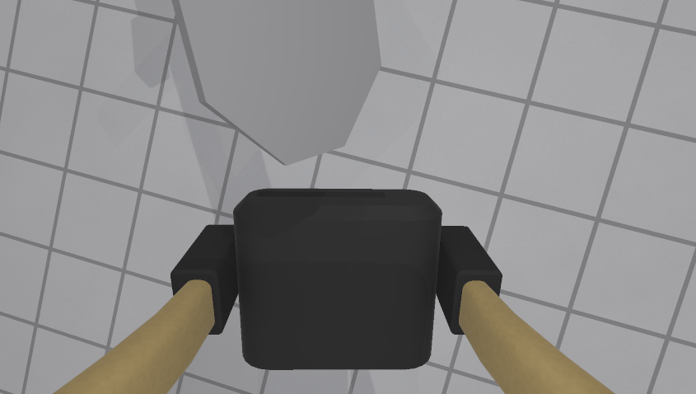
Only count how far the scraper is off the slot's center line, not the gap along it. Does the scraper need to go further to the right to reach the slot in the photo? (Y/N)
Y
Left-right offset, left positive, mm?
1 mm
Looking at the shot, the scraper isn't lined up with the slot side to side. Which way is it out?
Left
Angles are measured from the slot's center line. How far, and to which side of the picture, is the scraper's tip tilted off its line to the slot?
9.8° to the right
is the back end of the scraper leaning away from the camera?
no
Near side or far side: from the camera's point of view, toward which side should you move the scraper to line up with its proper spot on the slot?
Far side
